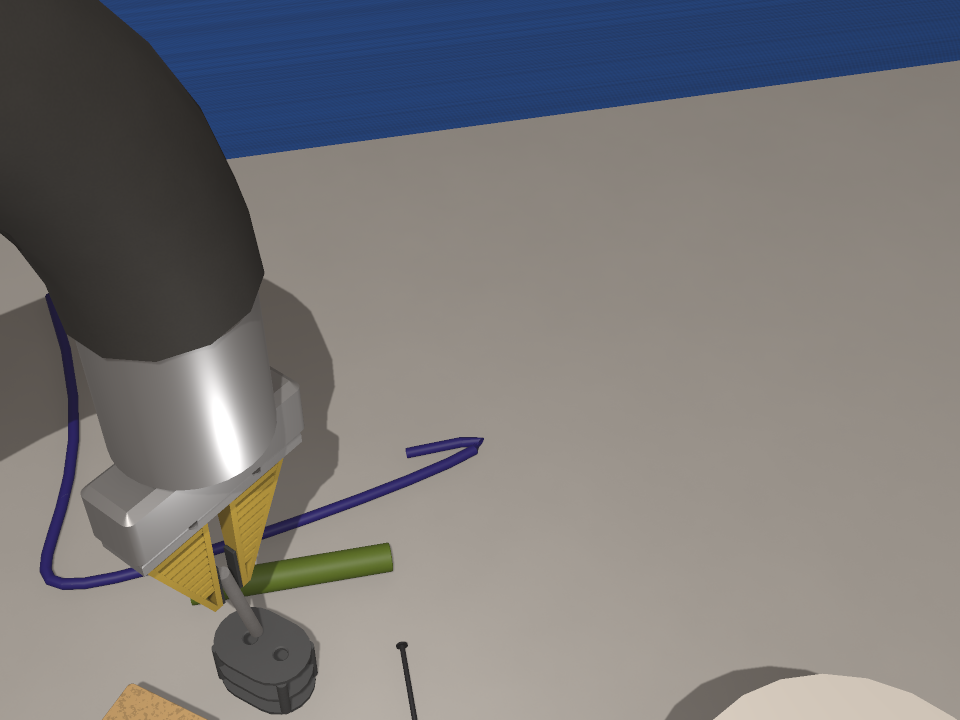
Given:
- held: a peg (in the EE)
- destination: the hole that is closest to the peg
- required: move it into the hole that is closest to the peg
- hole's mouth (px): (250, 637)
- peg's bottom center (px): (256, 631)
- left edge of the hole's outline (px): (243, 639)
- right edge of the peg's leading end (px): (262, 629)
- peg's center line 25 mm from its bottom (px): (243, 608)
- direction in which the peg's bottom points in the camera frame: [0.10, 0.58, 0.81]
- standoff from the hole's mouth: 1.6 mm
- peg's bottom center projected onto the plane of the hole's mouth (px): (257, 633)
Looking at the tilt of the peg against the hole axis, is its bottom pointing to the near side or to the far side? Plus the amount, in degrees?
far side, 5.3 degrees
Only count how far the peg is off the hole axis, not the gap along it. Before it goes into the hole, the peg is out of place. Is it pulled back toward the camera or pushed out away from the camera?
Pushed out
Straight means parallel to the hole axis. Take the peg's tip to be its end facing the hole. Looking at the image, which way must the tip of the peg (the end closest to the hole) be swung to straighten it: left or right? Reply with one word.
left
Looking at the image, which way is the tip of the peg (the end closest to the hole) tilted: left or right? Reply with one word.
right
